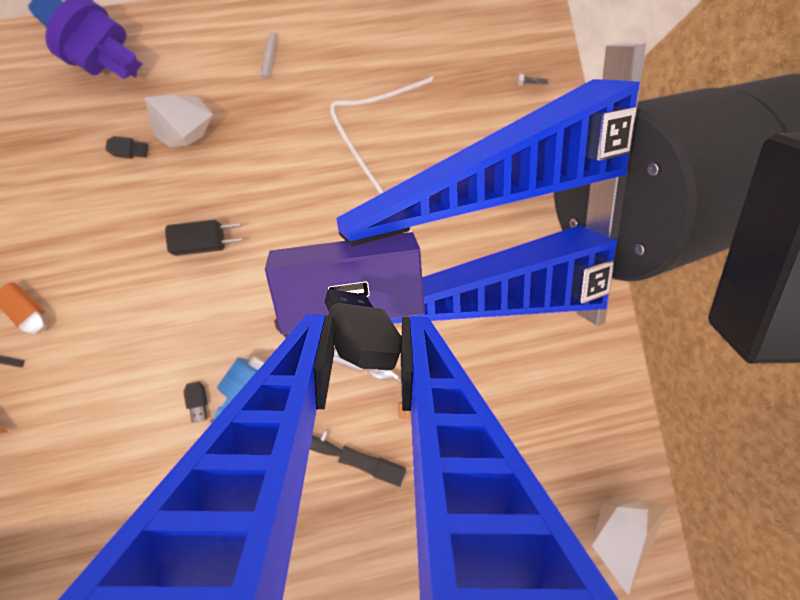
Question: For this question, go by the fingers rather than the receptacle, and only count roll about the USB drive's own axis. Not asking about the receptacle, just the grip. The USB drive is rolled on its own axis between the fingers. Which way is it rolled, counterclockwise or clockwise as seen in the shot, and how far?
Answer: Clockwise, 17°
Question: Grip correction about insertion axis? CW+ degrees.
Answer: -17°
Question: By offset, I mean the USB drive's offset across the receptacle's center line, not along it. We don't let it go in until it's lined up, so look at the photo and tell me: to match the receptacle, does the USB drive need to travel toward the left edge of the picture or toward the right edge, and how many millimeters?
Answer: Toward the right edge, 1.3 mm
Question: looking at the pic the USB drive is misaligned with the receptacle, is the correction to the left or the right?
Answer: to the right
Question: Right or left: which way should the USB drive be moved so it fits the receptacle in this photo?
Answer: right
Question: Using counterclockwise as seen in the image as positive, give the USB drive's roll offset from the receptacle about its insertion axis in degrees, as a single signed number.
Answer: -24
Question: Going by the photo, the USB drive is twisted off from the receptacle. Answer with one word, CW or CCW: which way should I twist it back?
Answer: CCW
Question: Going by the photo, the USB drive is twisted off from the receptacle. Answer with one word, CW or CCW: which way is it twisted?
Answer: CW
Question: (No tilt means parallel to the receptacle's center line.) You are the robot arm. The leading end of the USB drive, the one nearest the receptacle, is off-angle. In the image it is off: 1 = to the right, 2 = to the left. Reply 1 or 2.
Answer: 2
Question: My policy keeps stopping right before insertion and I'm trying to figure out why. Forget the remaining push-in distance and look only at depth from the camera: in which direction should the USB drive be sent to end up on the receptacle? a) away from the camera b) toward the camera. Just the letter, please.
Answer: a
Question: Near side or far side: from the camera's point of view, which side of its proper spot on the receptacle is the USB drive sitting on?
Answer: Near side
